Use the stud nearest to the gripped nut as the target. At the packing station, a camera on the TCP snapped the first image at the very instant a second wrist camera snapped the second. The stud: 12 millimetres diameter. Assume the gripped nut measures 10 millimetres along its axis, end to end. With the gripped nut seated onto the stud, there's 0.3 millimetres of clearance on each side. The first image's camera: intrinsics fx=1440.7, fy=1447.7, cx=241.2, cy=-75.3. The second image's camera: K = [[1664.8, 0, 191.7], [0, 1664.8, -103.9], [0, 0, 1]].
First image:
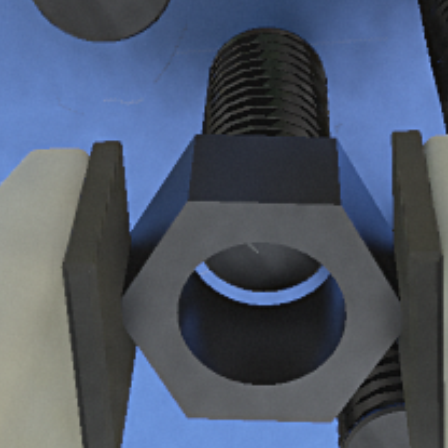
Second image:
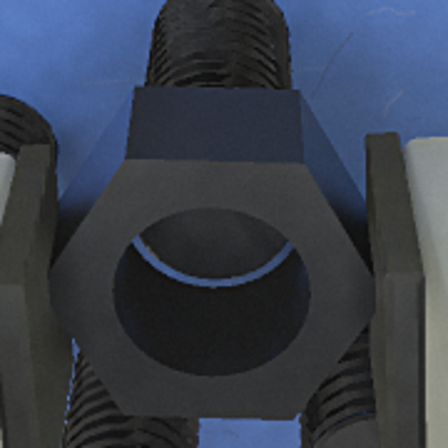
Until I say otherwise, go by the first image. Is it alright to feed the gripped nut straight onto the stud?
Yes. It's lined up and straight, so slide it straight on.
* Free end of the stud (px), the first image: [263, 234]
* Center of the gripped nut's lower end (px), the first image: [263, 239]
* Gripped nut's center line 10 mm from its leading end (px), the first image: [261, 313]
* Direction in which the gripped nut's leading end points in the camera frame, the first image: [0.03, -0.35, 0.94]
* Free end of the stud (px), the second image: [214, 211]
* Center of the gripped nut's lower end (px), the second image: [214, 209]
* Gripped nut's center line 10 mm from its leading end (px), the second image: [211, 292]
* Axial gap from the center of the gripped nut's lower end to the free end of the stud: 0.2 mm
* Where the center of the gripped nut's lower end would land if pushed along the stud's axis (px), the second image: [214, 208]
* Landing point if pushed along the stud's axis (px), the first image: [263, 237]
